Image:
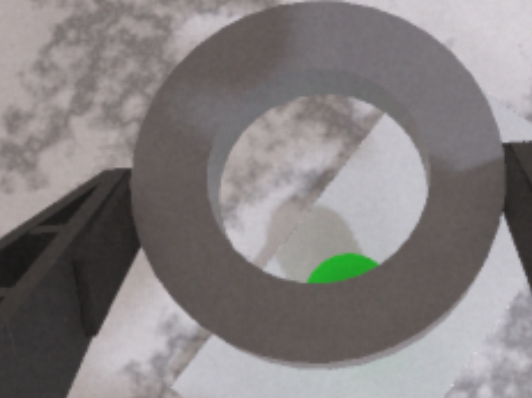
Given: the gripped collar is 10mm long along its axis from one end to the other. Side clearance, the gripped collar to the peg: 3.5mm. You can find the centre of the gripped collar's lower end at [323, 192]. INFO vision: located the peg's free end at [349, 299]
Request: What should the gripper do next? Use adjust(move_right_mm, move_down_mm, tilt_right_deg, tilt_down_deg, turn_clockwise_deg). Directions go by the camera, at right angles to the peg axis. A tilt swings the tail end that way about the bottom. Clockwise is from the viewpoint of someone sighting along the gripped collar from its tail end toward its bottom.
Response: adjust(-0.6, 1.4, 0, 0, 0)
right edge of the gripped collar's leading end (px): [497, 192]
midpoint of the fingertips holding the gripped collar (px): [322, 188]
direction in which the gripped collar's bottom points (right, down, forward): [0.00, 0.29, 0.96]
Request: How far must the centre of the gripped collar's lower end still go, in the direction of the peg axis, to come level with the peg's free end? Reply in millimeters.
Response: Can't tell exactly when looking along the axis: roughly 82 to 105 mm. A side view would help.
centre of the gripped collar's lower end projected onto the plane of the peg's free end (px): [351, 292]
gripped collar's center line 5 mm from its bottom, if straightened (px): [320, 182]
